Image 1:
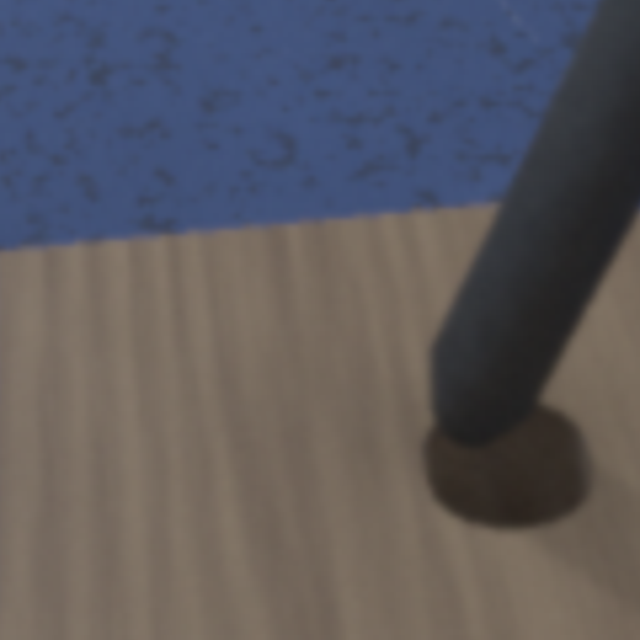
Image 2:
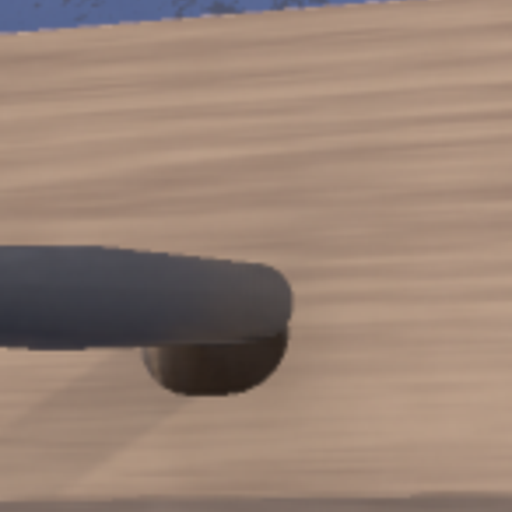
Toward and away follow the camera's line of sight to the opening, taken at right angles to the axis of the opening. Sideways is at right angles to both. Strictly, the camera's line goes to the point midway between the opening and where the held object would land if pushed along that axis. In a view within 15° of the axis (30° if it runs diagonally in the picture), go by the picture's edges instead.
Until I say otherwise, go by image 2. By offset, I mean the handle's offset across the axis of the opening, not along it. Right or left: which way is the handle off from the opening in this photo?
It's off to the right.
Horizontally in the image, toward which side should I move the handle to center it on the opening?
The left.
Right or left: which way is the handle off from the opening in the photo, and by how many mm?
Right, 4.8 mm
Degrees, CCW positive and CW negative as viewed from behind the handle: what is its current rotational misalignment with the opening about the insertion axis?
6°
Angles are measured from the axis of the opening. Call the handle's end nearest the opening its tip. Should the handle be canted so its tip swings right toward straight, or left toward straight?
Left
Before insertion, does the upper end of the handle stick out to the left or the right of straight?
left
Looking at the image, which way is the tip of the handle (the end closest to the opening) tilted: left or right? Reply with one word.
right
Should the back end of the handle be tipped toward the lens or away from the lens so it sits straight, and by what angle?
Away from the lens, 19°
